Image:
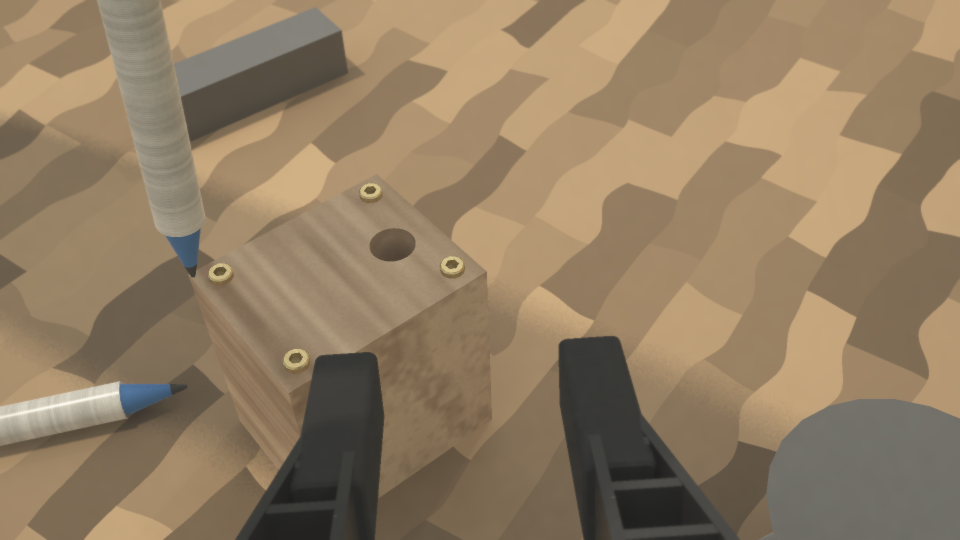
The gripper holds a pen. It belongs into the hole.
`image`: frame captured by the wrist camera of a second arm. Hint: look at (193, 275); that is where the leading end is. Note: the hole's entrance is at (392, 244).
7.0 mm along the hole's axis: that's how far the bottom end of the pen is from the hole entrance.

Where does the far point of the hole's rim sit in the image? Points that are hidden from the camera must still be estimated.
(387, 229)
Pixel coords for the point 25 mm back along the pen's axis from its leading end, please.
(173, 189)
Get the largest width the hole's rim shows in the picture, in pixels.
46 px
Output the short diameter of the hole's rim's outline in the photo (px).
33 px
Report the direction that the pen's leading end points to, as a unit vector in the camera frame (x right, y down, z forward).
[-0.04, 0.69, 0.72]
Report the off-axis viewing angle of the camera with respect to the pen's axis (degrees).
45 deg
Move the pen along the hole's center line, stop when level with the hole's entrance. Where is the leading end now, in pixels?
(200, 297)
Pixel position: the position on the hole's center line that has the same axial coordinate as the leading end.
(389, 222)
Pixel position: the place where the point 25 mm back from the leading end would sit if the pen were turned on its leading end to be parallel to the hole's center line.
(163, 191)
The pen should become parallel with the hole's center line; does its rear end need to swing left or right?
Left
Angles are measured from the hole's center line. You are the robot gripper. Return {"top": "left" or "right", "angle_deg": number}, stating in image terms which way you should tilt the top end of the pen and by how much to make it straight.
{"top": "left", "angle_deg": 4}
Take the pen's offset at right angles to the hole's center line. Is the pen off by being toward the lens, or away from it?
Toward the lens, 2.8 mm.
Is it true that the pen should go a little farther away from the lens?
Yes
